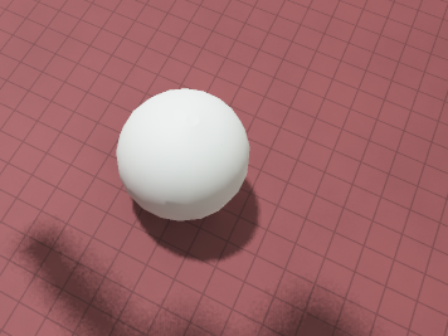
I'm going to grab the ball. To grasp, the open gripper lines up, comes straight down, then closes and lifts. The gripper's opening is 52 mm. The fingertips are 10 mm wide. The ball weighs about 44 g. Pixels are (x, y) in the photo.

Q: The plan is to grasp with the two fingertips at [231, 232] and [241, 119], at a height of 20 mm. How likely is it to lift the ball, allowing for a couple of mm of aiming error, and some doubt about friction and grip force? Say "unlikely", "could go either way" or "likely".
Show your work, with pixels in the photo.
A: Way in: clear.
The fingers overlap it by 23 mm from their tips.
They meet a corner or a slope.
That's too steep for friction to hold.
Answer: unlikely
